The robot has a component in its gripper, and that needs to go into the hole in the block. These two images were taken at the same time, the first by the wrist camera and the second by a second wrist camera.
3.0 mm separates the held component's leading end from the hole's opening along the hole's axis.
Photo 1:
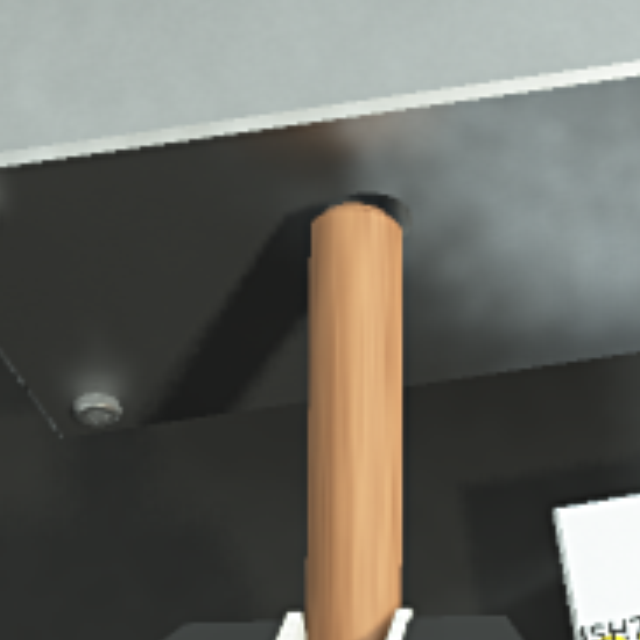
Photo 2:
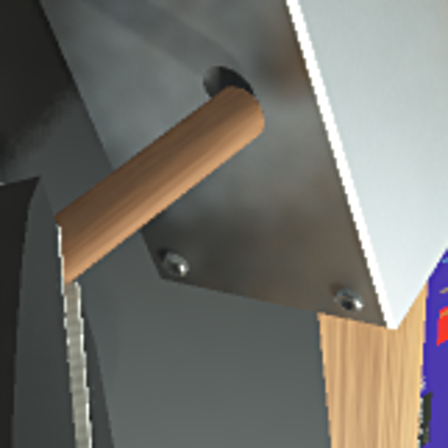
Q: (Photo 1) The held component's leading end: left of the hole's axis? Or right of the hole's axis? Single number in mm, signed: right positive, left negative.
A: -0.8

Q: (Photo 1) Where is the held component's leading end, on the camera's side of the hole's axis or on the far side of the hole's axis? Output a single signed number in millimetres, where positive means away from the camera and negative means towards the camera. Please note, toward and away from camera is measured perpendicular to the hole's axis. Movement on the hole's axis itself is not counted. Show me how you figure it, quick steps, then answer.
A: Photo 1: tip at [356, 217], hole at [367, 221]
Photo 2: tip at [247, 107], hole at [228, 89]
Let g be the gap along the axis, d the offset away from photo 1's camera, and s the offset to the right in photo 1
s ≈ -0.8 mm
In photo 1 it looks -0.4 mm out along the axis: 0.8 g + 0.59 d = -0.4
In photo 2 it looks 3.2 mm across the axis (right is positive): -0.81 d + 0.59 s = 3.2
Solving: g = 2.8 mm, d = -4.5 mm
Answer: -4.5

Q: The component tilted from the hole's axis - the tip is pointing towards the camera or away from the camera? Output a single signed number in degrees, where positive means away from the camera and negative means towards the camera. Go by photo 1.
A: -11

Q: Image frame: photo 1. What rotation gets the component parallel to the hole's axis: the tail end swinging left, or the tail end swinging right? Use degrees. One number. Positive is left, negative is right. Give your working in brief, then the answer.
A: Tip at [356, 217]
30 mm back along its center line: [354, 574]
If it were straight, that would be at [393, 545]
The difference has a component of 43.1 px left
At about 13.22 px/mm, that's 43.1 / 13.22 = 3.3 mm
Its tail end leans asin(3.3 / 30) = 6° that way, so its tip points right
Answer: -6
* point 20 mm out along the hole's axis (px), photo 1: [390, 428]
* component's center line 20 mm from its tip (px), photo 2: [137, 190]
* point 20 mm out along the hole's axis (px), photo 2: [147, 193]
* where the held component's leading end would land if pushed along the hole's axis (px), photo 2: [259, 92]
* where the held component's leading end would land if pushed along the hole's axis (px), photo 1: [353, 187]
